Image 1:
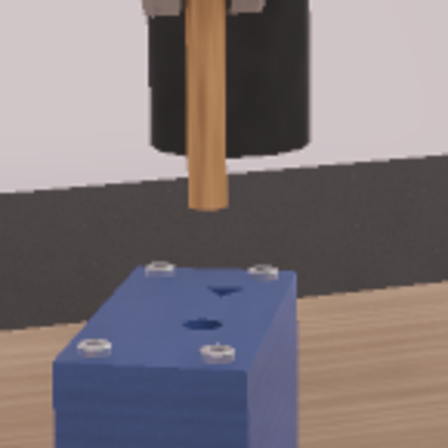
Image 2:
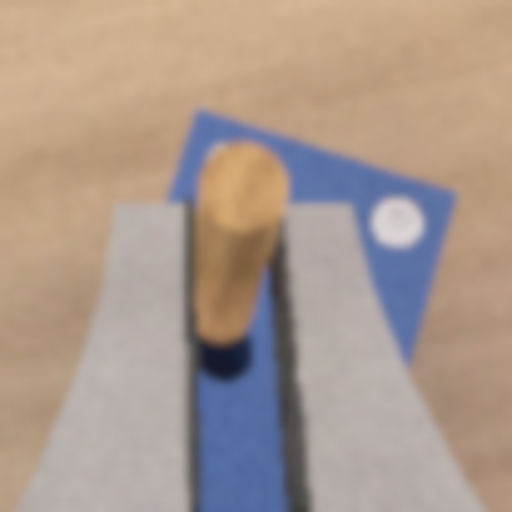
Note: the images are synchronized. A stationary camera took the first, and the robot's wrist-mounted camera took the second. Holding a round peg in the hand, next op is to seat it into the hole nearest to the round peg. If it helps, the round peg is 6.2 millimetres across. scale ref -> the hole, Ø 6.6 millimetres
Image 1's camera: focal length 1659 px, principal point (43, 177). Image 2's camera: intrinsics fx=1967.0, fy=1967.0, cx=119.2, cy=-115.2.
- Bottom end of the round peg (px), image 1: (207, 206)
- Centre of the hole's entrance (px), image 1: (202, 324)
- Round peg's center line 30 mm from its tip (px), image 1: (205, 19)
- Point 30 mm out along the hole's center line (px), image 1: (199, 144)
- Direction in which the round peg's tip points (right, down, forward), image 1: [0.03, 0.98, 0.17]
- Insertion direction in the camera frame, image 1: [0.03, 0.98, 0.18]
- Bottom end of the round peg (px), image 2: (221, 309)
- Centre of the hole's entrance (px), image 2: (224, 351)
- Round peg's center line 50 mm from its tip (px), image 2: (238, 212)
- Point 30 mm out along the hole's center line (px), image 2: (234, 311)
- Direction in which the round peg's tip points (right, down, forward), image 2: [0.02, 0.35, 0.94]
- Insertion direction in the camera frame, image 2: [0.02, 0.35, 0.94]
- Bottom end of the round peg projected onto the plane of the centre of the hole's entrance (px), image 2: (215, 336)
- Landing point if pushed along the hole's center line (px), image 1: (209, 327)

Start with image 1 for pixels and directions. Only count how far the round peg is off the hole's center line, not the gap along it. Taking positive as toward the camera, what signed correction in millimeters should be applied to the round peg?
-1.4 mm

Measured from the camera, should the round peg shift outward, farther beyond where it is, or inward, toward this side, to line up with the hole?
Outward
